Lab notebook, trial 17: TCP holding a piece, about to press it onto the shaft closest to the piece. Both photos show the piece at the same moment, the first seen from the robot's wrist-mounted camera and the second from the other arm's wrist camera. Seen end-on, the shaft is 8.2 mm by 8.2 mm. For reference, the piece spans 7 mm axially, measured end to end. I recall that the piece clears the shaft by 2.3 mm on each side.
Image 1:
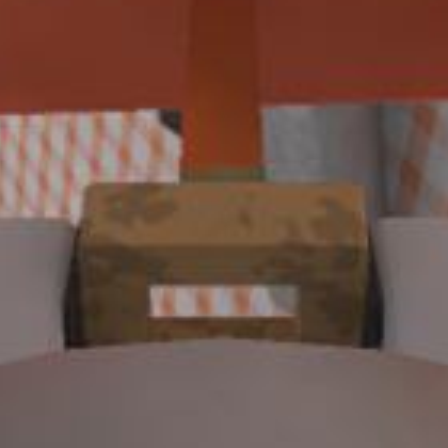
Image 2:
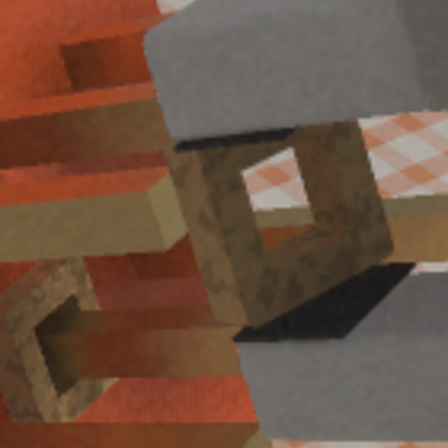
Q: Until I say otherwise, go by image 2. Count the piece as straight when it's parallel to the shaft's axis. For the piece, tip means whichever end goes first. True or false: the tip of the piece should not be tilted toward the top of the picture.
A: True
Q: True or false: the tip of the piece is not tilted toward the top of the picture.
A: False
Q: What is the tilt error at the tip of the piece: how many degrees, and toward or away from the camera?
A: 21° away from the camera
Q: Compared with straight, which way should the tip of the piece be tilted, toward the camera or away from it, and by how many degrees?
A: Toward the camera, 21°
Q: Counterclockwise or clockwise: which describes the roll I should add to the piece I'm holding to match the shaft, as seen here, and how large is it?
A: Counterclockwise, 2°.
